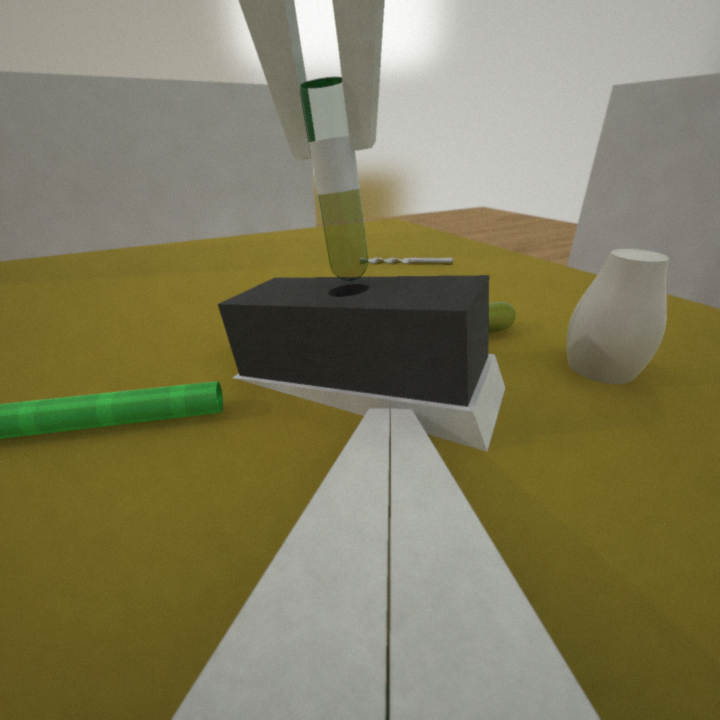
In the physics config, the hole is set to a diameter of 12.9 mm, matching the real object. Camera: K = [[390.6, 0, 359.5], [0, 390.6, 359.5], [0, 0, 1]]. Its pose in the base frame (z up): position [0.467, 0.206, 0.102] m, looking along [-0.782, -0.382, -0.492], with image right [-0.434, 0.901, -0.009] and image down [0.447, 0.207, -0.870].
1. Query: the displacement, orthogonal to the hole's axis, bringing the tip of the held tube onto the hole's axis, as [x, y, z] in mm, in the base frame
[4.5, 0.8, 0.1]
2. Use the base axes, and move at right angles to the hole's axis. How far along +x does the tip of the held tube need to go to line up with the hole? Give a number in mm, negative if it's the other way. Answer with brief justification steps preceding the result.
Move right ≈ -1.5 mm, along [-0.49, 0.86, 0.12]
Move to the far side ≈ -4.3 mm, along [-0.87, -0.49, -0.07]
x: -1.5 × -0.49 + -4.3 × -0.87 = 4.5 mm
Answer: 4.5
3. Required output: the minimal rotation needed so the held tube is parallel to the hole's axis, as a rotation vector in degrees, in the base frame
[0, 0, 0]
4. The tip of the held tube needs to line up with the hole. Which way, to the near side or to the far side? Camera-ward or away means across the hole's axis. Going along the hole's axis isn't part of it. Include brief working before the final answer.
Tip at (351,279), hole at (348,290)
Gap along the axis ≈ 1.9 mm
Pushed straight in, it lands at (352,285)
Its miss has a component of 3.7 px to the far side
Scale that way ≈ 0.85 px/mm
Offset = 3.7 / 0.85 = 4.4 mm
Answer: Near side
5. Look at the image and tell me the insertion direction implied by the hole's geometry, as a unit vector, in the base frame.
[0.00, 0.14, -0.99]
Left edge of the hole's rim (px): (327,293)
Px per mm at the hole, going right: 3.2
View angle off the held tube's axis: 76 deg
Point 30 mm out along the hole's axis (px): (332,184)
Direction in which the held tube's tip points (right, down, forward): [0.13, 0.89, 0.43]
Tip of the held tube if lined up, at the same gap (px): (347,284)
